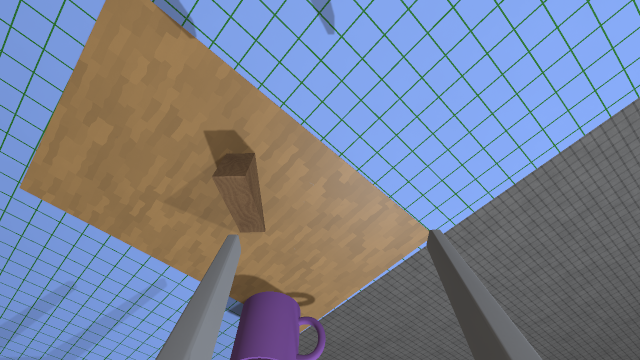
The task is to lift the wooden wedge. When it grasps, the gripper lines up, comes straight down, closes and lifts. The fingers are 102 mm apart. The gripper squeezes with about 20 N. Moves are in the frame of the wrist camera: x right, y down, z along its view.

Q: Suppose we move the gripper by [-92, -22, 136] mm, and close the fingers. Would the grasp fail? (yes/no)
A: no

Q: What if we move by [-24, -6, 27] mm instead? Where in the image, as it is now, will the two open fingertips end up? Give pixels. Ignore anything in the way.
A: [213, 224] and [373, 220]

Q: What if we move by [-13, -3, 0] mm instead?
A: [216, 235] and [404, 231]

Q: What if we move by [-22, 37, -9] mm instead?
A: [191, 318] and [390, 313]

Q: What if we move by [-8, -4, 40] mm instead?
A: [244, 223] and [394, 219]

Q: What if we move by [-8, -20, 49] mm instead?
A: [247, 199] and [391, 195]

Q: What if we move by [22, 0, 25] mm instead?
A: [285, 233] and [448, 229]

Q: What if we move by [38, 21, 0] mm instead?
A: [309, 281] and [498, 276]
